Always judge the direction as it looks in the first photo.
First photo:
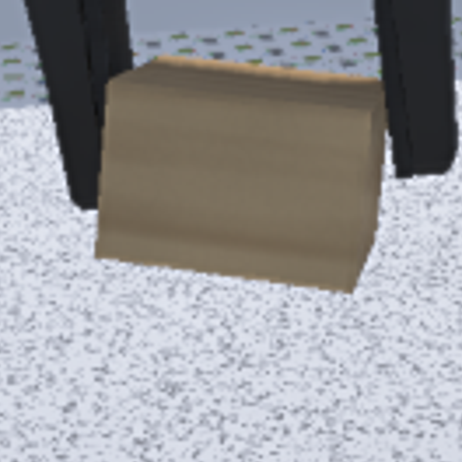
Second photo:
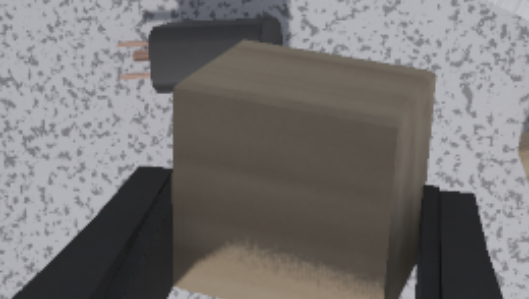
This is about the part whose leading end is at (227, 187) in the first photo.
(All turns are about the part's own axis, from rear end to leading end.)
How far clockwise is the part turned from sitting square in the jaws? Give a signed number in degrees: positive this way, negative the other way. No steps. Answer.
13
